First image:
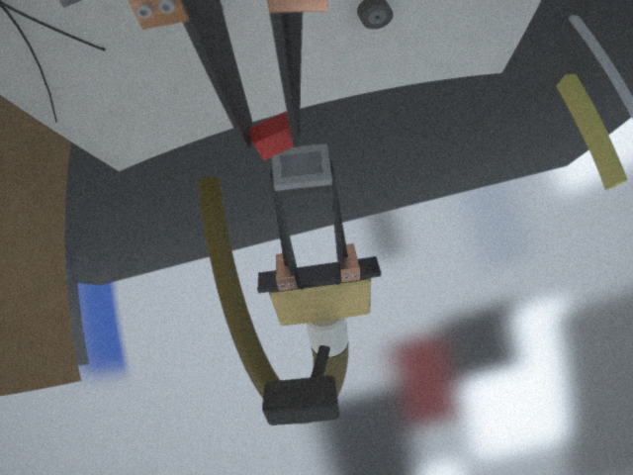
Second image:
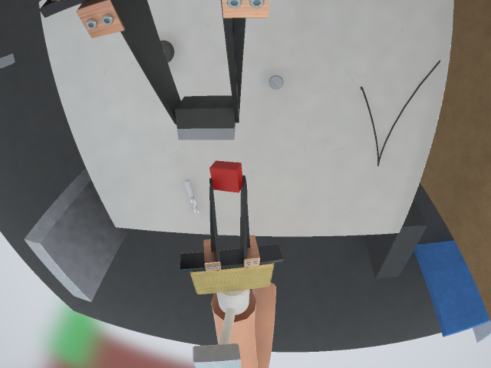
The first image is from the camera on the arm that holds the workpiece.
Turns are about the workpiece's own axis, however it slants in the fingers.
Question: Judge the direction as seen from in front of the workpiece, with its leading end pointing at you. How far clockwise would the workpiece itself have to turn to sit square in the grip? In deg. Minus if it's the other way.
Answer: -26
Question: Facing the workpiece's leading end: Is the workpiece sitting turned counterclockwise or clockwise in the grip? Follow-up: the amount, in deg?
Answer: 26 degrees clockwise
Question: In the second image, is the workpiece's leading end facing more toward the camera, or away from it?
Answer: toward
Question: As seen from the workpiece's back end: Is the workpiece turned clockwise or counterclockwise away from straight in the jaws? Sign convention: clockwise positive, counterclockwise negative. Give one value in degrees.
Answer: -26
